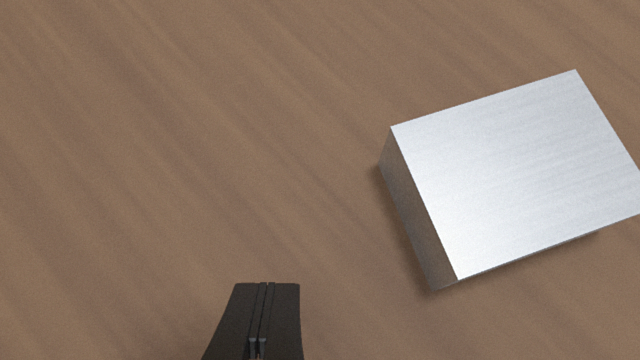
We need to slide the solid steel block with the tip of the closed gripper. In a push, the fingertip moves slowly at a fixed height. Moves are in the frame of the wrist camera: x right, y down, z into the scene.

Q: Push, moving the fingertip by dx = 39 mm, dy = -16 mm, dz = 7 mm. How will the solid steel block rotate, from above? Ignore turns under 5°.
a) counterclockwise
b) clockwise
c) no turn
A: c

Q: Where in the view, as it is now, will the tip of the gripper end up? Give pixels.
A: (434, 215)

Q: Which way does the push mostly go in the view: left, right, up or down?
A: right

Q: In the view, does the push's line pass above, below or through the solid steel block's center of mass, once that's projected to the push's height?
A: Through it
